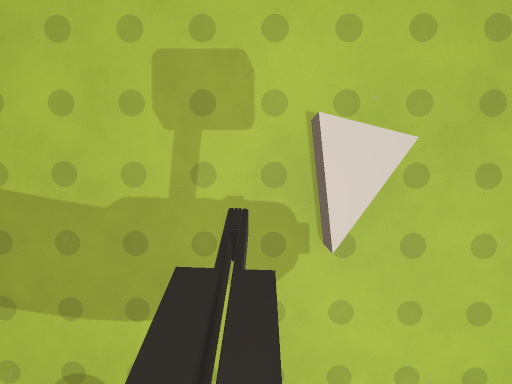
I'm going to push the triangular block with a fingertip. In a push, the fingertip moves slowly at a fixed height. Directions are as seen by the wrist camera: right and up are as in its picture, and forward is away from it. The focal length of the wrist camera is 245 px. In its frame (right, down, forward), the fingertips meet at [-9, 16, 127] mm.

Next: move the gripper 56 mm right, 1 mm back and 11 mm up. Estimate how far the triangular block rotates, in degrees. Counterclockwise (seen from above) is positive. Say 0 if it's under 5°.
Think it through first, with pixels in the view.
The push goes from [238, 223] to [347, 202].
In the view, it goes mostly right.
The center of mass is at [349, 169]. Projected to the push's height, it's at [353, 168].
The push's line passes below the center of mass.
Pushing right, below the center of mass, turns it counterclockwise.
Answer: 23

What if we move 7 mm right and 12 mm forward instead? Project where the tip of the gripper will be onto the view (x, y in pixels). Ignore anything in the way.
[252, 220]

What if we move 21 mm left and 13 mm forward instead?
[203, 220]

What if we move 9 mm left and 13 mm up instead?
[221, 197]

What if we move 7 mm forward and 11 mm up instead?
[239, 201]

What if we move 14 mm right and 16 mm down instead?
[265, 254]
